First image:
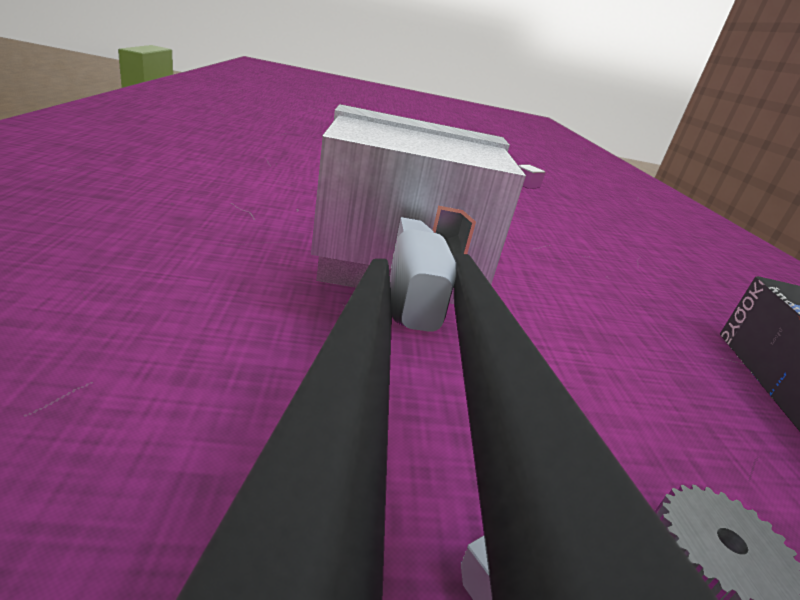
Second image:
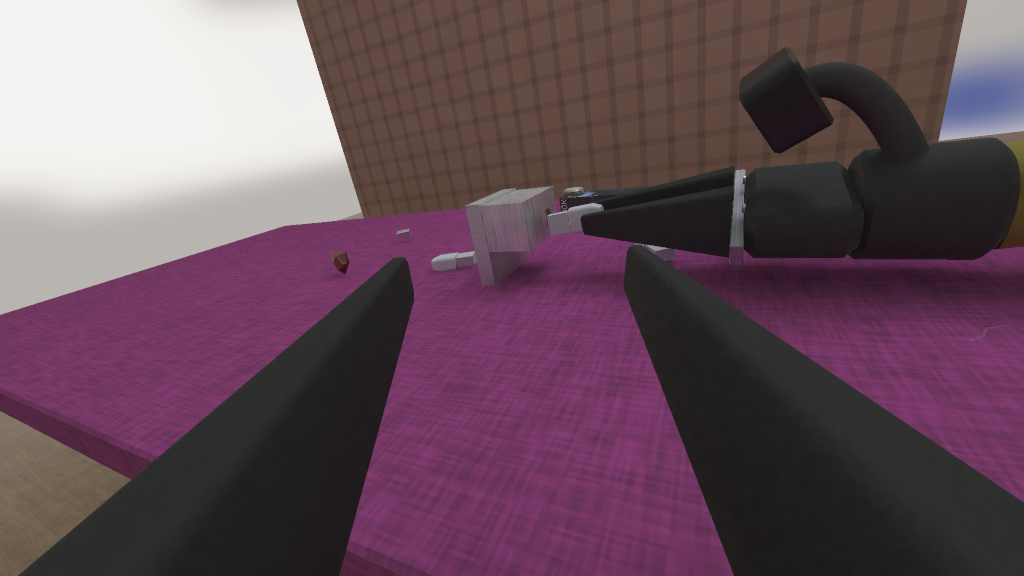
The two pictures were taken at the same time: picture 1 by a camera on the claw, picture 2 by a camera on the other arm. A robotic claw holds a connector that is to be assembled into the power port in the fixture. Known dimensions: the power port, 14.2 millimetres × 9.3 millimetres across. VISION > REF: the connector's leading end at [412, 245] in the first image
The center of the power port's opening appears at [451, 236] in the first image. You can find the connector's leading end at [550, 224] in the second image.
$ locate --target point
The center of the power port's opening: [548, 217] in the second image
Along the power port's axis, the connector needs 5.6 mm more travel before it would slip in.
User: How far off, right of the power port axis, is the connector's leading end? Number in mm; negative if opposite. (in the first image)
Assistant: -11
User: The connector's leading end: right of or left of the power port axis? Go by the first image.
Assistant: Left
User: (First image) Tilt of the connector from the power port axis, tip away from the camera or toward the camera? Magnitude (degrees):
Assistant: 5° away
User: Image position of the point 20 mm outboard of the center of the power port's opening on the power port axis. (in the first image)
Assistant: [458, 268]
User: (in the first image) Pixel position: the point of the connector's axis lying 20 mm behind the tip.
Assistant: [418, 271]
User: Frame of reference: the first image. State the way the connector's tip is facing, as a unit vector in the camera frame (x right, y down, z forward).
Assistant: [-0.06, -0.41, 0.91]
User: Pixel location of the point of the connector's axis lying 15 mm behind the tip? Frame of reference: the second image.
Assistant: [570, 220]
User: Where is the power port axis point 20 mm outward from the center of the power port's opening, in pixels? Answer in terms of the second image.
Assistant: [574, 216]
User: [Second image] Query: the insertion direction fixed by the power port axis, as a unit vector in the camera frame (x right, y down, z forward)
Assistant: [-0.86, -0.03, 0.51]
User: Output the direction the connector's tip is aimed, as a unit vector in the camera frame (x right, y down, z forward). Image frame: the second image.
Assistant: [-0.86, 0.09, 0.51]
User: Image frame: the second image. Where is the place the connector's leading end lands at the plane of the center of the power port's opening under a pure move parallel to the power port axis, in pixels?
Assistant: [543, 224]
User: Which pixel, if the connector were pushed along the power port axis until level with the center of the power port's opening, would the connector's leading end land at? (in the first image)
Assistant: [412, 237]
